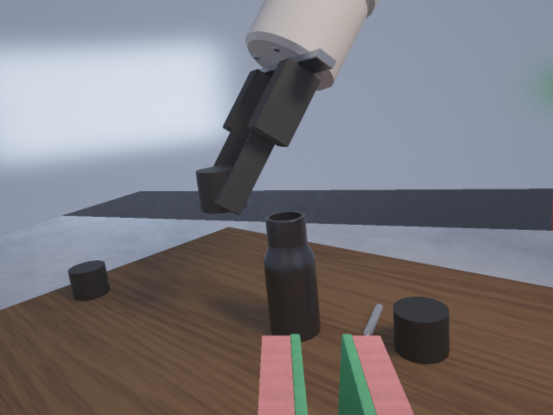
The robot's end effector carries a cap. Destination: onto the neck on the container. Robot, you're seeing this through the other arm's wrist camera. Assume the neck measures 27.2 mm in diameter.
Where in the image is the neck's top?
(285, 216)
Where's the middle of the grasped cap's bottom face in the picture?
(224, 207)
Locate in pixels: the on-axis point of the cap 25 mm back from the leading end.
(219, 172)
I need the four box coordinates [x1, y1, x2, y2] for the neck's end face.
[265, 211, 304, 221]
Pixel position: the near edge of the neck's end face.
(287, 221)
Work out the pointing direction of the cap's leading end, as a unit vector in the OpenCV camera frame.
[0.09, 0.97, 0.21]
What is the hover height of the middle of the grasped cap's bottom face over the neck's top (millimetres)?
8 mm
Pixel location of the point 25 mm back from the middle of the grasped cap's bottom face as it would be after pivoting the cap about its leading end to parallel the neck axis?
(219, 172)
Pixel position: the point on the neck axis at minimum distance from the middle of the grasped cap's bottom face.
(284, 205)
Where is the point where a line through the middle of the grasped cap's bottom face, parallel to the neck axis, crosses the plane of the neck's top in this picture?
(225, 218)
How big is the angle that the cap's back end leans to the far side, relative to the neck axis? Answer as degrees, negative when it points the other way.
0
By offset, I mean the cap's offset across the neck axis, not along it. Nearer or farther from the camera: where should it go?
nearer
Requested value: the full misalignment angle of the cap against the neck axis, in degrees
0 degrees
